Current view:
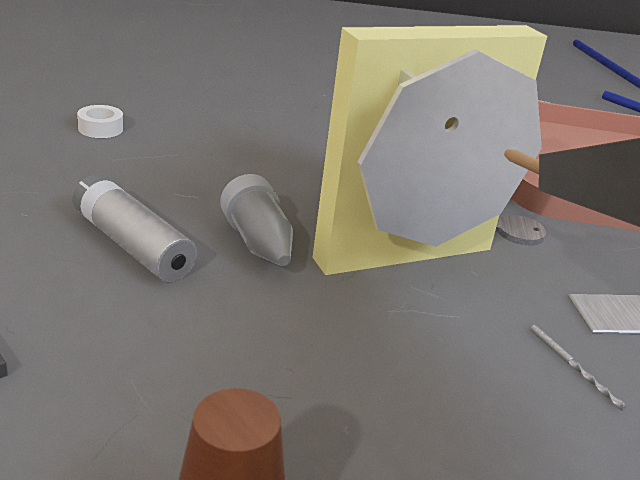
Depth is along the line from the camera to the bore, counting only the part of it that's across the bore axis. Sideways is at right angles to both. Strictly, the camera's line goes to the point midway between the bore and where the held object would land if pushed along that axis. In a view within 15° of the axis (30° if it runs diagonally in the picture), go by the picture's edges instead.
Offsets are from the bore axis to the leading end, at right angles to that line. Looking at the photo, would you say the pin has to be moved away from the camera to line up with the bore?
No

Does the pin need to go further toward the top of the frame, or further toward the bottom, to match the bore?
Further toward the bottom

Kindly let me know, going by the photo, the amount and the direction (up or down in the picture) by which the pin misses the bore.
Up, 4 mm

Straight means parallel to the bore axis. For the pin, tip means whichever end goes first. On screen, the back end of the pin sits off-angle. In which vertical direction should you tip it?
Down

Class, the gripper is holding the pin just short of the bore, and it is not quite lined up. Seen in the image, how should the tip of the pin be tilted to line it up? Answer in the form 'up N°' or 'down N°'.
up 11°

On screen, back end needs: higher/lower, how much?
Lower, 11°

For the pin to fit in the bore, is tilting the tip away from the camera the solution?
Yes

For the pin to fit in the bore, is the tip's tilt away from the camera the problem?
No

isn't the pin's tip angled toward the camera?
yes
